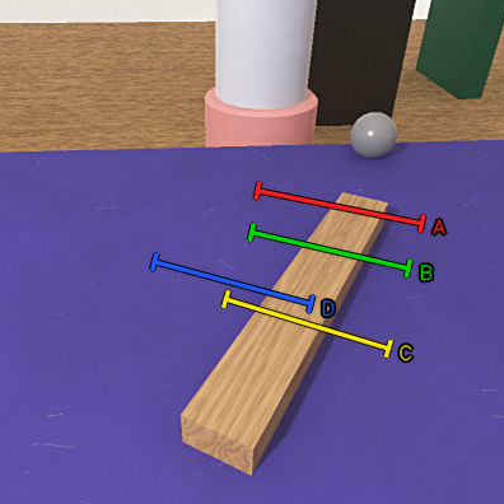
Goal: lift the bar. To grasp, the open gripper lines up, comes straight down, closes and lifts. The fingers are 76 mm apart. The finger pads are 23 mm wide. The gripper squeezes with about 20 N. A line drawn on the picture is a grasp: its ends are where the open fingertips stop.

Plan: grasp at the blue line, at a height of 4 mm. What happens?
A finger hits the bar on the way in.
